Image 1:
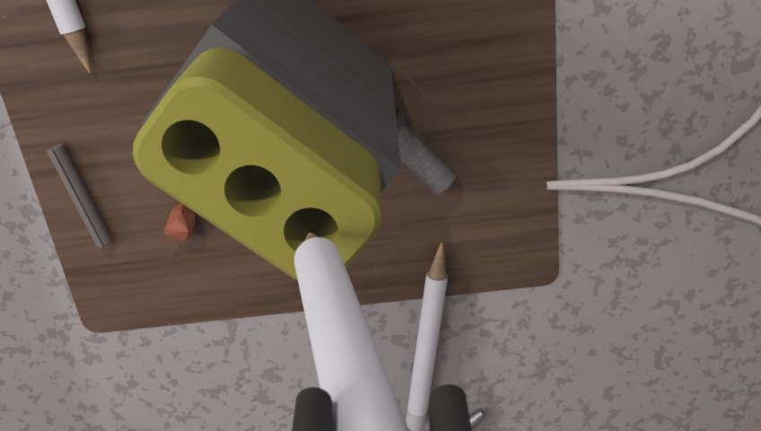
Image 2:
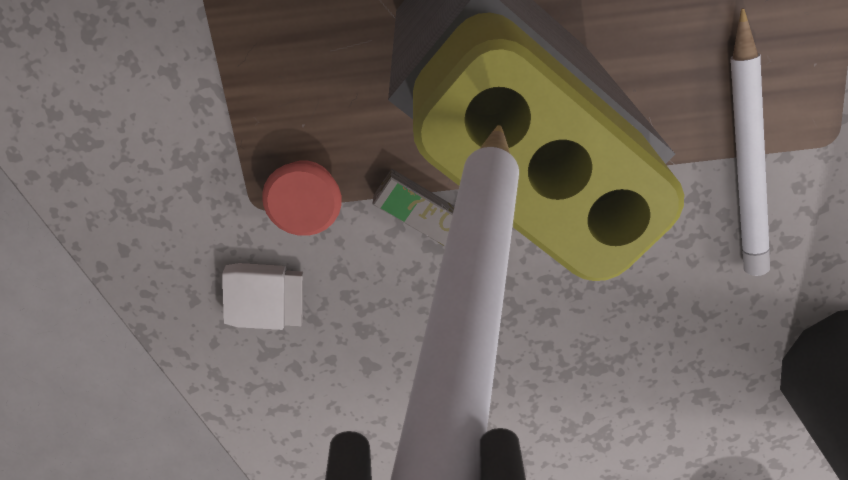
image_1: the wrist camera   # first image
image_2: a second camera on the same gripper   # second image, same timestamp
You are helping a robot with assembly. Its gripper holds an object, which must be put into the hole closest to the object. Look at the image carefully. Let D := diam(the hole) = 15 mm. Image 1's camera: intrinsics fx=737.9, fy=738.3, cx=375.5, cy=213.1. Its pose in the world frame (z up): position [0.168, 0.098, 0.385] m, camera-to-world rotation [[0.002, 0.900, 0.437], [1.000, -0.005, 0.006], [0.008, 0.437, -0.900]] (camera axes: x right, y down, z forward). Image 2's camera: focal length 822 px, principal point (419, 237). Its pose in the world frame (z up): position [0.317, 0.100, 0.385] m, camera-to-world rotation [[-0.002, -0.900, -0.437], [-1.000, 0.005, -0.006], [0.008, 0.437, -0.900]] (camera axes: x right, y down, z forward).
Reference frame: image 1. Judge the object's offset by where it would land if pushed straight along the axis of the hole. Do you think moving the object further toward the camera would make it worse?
Yes
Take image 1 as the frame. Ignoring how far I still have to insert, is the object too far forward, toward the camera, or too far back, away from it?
It's too far forward.
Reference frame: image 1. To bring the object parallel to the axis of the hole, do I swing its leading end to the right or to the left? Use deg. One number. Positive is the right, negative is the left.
+8
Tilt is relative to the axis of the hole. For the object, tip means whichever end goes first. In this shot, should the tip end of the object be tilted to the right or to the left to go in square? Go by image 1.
It should be tilted to the right.
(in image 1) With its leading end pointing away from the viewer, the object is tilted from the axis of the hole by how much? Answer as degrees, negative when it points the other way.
+11
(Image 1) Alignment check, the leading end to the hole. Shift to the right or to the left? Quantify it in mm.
Right, 0.2 mm
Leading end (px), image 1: (310, 234)
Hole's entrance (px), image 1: (311, 232)
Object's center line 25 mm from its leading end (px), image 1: (319, 267)
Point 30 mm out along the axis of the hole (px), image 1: (302, 291)
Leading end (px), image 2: (499, 127)
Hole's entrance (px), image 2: (497, 119)
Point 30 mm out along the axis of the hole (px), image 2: (512, 167)
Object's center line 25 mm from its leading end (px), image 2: (488, 185)
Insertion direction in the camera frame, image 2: [-0.01, -0.44, 0.90]
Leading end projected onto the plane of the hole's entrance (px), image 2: (497, 123)
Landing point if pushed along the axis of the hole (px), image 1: (310, 229)
